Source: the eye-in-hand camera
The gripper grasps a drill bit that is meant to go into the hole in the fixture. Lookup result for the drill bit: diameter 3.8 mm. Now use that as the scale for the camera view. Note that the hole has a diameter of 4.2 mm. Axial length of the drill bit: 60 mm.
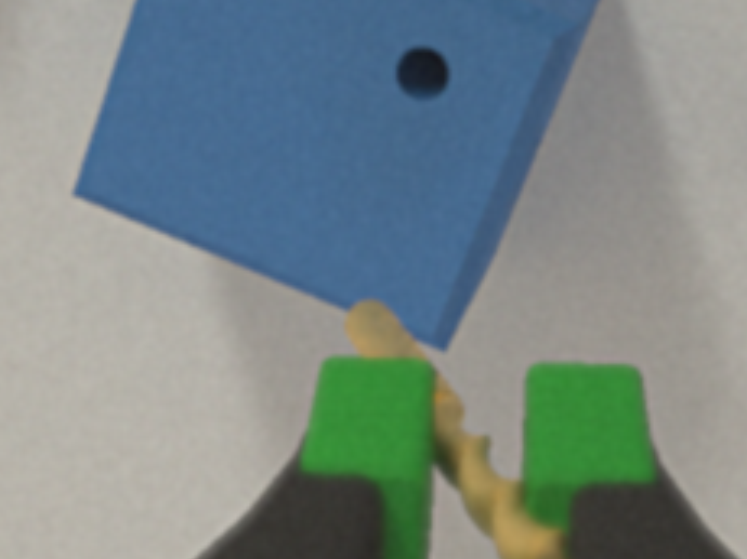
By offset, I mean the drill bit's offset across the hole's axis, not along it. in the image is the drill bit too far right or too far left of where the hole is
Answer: too far left
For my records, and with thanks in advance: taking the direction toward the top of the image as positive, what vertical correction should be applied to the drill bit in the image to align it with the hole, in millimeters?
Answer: +17.1 mm
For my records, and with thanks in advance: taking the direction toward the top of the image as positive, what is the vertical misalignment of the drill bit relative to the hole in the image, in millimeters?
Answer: -17.1 mm
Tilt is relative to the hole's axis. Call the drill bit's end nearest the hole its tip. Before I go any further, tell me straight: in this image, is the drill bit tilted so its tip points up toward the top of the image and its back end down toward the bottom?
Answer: No
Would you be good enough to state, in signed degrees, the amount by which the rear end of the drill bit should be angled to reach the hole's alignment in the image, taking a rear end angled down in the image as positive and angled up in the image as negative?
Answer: +4°
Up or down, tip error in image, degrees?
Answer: Down 4°
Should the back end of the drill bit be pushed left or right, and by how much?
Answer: Left, 20°
